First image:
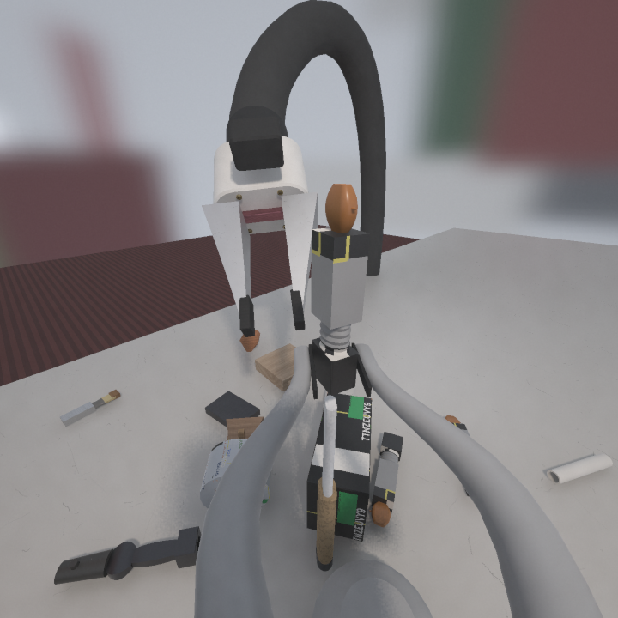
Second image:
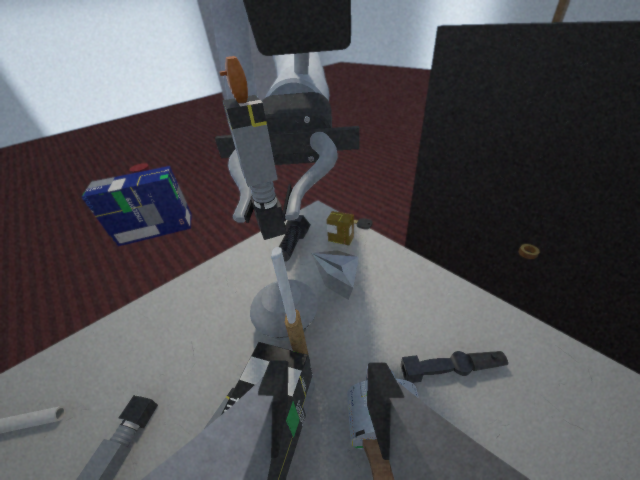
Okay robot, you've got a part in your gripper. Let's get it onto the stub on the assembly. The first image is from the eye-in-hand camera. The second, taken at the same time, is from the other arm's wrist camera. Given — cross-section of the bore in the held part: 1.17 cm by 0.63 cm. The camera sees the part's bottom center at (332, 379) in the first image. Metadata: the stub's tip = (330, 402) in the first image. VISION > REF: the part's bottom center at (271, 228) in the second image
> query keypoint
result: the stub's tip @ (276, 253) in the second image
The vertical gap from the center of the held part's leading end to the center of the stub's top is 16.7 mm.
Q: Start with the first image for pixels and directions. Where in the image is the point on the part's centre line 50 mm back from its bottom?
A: (337, 276)
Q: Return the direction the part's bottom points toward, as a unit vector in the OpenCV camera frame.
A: [0.00, 0.90, 0.43]
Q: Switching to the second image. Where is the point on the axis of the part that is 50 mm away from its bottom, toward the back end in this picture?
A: (251, 141)
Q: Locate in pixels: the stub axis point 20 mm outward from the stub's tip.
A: (269, 226)
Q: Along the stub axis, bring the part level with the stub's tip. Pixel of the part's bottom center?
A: (277, 249)
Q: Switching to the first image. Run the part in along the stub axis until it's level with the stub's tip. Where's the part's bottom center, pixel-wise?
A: (331, 407)
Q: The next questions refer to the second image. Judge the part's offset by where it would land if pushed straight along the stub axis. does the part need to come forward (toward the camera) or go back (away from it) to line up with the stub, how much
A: forward, 3 mm
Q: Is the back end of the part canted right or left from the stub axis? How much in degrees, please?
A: 0°
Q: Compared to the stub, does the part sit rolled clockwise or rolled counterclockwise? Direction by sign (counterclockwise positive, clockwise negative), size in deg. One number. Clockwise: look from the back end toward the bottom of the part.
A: 23
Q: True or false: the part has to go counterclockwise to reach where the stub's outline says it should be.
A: False.
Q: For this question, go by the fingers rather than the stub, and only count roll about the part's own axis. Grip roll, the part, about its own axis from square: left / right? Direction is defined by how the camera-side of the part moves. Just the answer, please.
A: right
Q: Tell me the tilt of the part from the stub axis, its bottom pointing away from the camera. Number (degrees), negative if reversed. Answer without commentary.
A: -1
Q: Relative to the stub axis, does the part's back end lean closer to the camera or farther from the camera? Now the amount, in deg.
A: farther, 1°
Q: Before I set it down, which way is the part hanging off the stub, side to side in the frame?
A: Right
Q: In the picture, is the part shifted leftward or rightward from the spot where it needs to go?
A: It's shifted rightward.
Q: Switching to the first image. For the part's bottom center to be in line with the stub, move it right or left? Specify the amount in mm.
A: 0 mm
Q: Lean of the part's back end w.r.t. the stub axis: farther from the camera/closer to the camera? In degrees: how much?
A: closer, 1°
